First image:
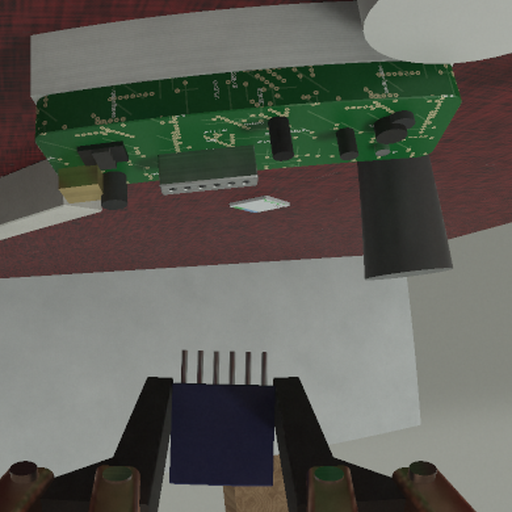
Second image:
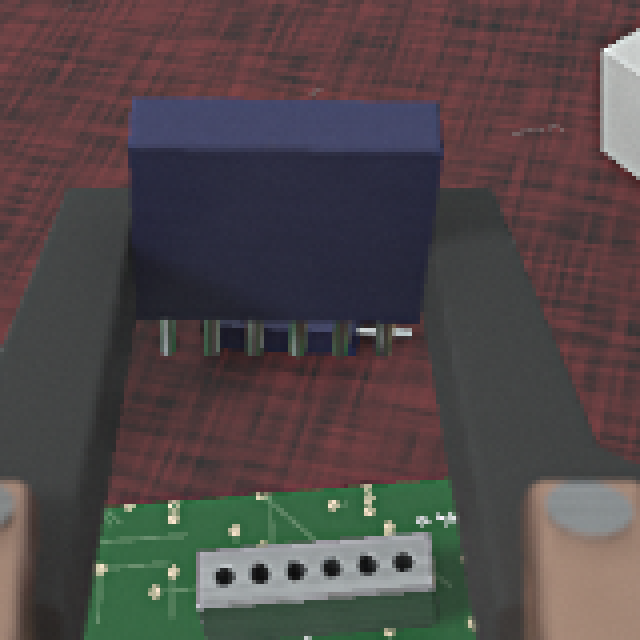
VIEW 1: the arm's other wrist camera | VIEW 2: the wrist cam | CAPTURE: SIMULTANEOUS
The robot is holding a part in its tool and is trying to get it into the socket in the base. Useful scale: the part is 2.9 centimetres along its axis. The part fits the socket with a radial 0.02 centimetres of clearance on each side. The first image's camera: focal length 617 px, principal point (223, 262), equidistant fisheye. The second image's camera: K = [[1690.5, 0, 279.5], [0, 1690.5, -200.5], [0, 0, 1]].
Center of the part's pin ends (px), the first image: (224, 351)
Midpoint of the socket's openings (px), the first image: (209, 186)
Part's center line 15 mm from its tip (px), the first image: (222, 419)
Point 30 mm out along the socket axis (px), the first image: (220, 309)
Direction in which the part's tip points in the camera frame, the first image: [0.03, -0.96, 0.28]
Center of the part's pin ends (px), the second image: (275, 349)
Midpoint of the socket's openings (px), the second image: (313, 568)
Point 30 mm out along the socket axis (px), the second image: (286, 409)
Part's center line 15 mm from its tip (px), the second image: (280, 241)
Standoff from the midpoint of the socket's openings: 39.6 mm
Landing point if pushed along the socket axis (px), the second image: (313, 568)
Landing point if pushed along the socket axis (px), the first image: (209, 186)

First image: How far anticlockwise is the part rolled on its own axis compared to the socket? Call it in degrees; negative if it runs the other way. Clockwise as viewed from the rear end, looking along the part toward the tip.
-2

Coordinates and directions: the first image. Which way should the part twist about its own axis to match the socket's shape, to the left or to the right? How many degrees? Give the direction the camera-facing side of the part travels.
2° left

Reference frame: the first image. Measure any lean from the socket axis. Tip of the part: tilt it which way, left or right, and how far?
7° to the left

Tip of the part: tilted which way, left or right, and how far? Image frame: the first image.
7° to the right
